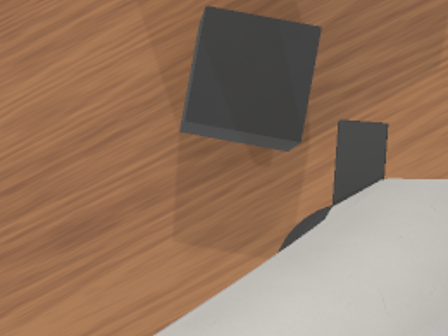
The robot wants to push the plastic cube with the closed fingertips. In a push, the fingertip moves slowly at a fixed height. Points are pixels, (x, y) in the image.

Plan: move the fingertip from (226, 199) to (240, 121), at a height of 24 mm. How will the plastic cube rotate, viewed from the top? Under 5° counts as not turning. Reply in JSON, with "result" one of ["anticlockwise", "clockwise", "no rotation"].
{"result": "no rotation"}
